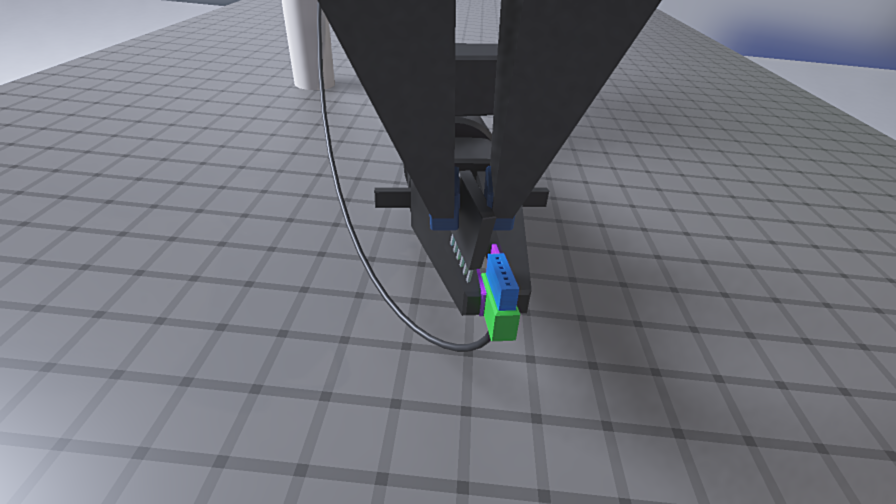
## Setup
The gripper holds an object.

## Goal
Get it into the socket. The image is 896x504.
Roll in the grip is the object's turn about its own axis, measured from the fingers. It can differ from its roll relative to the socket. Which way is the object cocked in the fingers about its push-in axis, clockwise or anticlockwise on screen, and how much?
anticlockwise, 19°

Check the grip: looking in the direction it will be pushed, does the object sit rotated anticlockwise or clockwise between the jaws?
It sits rotated anticlockwise between the jaws.

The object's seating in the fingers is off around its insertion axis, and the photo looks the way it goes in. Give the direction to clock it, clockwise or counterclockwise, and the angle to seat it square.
clockwise, 19°

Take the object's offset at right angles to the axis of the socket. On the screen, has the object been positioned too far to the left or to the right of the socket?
It has been positioned too far to the left.

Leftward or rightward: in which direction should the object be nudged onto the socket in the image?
Rightward

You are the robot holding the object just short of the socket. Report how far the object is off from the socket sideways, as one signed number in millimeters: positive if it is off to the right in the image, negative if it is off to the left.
-16 mm

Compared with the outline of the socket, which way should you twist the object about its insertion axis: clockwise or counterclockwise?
Twist it clockwise.

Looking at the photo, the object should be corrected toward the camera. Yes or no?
No

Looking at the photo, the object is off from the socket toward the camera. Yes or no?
Yes

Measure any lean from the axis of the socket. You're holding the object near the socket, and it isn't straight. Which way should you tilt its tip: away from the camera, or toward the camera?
toward

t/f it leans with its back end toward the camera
true

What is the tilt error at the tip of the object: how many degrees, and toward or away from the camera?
16° away from the camera

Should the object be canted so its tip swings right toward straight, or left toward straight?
Right

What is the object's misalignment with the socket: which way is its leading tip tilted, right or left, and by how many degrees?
Left, 7 degrees
